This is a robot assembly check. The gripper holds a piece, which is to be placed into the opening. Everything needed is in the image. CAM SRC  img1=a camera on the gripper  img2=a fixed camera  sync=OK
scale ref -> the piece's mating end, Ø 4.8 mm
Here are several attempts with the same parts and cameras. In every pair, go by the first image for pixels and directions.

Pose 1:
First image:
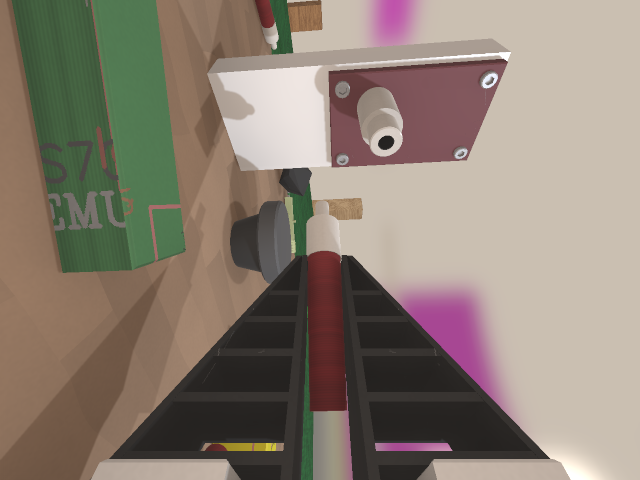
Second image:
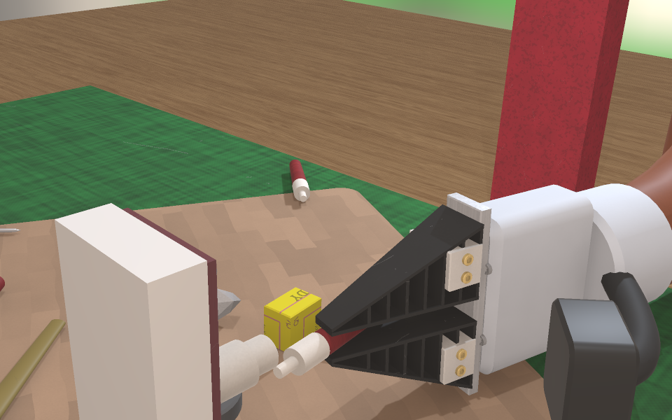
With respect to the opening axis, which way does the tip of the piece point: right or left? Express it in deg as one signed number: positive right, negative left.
0
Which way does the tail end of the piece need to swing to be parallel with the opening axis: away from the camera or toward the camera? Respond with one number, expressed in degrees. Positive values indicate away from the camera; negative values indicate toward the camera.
-6
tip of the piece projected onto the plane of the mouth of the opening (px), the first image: [321, 177]
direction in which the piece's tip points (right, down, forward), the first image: [-0.02, -0.84, 0.55]
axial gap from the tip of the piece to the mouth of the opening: 16 mm

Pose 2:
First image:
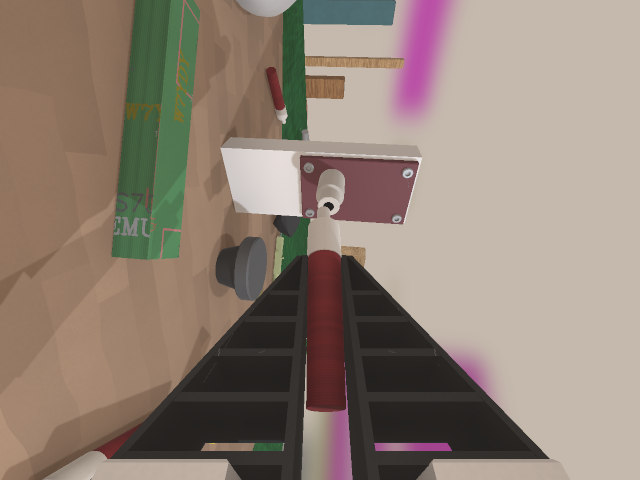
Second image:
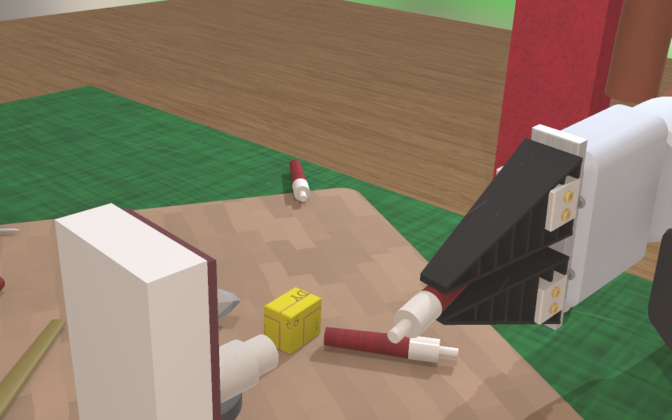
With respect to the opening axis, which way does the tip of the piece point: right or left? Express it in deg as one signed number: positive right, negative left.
-7
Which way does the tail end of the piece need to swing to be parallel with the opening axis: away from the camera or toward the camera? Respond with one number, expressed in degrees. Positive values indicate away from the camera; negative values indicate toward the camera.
-8
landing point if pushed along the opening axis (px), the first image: [330, 167]
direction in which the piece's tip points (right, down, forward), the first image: [0.00, -0.76, 0.65]
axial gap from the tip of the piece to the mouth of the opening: 37 mm
